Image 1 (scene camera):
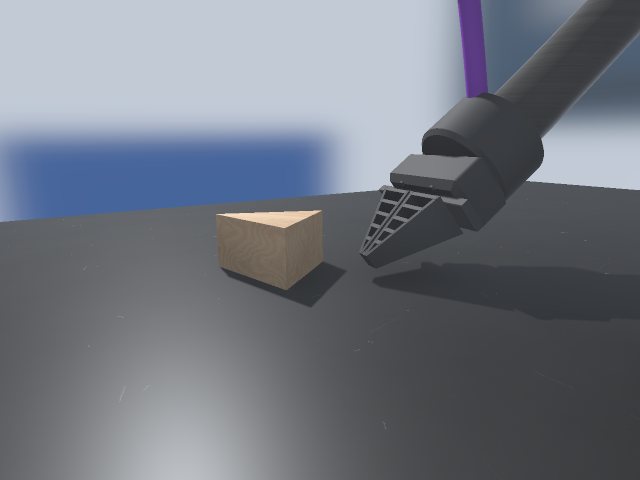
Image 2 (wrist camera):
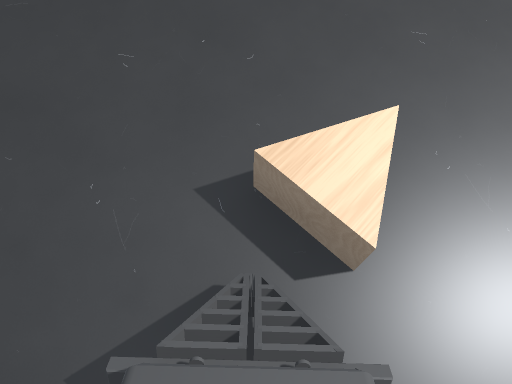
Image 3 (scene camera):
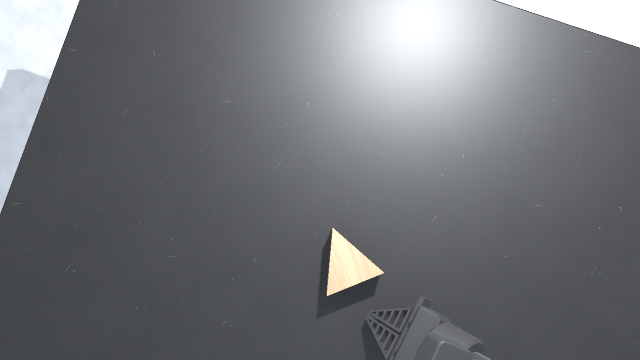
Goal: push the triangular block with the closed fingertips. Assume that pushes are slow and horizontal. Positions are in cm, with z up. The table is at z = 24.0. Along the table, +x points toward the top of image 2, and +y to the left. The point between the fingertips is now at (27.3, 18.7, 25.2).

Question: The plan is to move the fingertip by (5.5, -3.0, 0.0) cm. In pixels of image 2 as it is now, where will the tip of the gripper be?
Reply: (309, 177)

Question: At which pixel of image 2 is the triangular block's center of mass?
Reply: (334, 182)

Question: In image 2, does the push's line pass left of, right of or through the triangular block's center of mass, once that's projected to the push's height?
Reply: Left of it

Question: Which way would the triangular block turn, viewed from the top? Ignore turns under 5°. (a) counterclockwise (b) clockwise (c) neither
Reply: b

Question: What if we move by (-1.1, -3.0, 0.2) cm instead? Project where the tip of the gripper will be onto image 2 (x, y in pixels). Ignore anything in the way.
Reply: (318, 306)
